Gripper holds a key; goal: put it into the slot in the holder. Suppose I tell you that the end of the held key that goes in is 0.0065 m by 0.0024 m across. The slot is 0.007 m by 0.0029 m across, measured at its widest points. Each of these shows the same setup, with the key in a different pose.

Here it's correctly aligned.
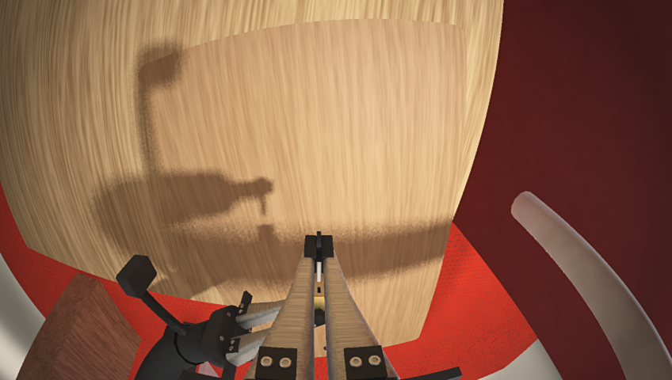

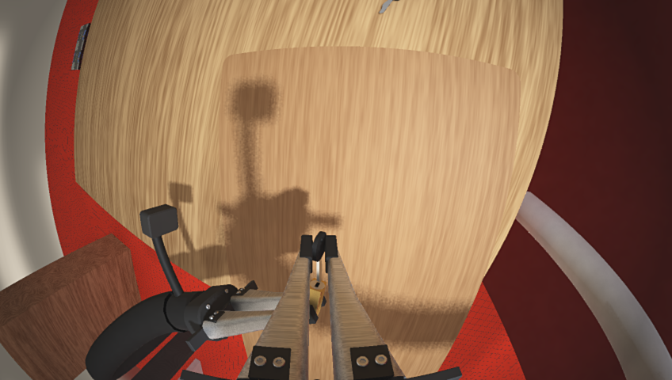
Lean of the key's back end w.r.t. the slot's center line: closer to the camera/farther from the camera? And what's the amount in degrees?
11° closer

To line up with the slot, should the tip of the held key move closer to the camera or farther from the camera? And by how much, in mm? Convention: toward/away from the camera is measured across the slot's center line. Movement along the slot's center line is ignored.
5.0 mm closer
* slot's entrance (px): (317, 284)
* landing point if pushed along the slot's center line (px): (319, 281)
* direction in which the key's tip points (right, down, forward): [-0.03, 0.91, 0.41]

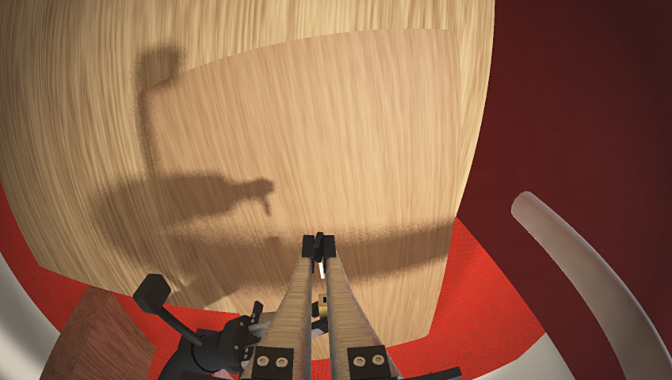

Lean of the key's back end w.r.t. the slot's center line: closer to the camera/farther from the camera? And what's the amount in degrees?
6° closer

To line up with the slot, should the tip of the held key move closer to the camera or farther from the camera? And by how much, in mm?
1.1 mm closer
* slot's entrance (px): (324, 299)
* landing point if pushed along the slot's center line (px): (325, 298)
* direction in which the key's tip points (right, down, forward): [0.06, 0.85, 0.52]

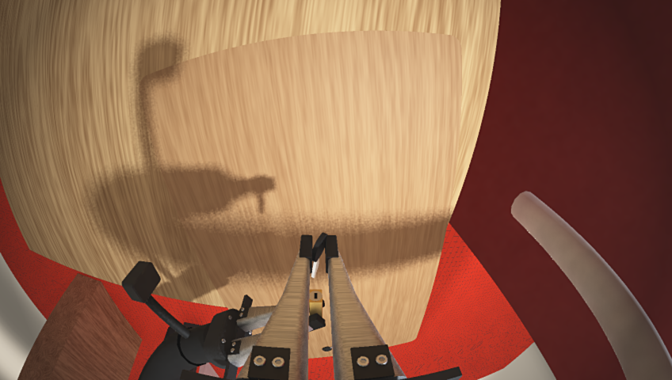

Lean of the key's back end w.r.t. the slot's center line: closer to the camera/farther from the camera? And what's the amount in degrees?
8° closer

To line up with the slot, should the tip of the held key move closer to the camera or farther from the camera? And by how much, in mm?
0.3 mm closer
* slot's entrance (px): (315, 295)
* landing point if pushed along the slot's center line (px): (314, 295)
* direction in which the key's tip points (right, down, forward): [-0.17, 0.84, 0.52]
